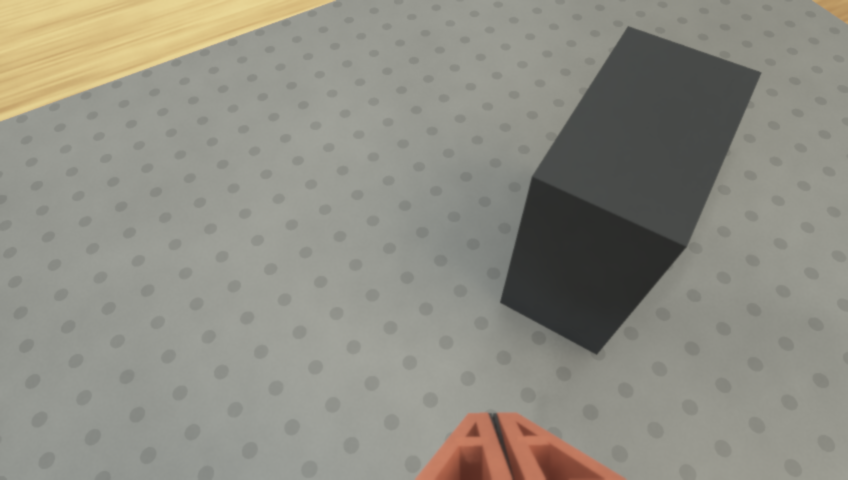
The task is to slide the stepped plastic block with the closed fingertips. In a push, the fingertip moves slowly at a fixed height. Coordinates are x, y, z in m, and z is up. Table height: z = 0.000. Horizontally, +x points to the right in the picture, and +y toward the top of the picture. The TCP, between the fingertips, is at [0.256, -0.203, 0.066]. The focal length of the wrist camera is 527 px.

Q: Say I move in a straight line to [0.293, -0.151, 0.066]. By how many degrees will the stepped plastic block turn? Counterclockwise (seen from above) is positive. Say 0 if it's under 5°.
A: 0

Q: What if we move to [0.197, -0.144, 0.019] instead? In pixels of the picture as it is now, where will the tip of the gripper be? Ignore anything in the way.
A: [277, 279]

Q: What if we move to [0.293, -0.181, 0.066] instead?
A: [671, 337]

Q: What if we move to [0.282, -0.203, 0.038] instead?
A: [597, 476]
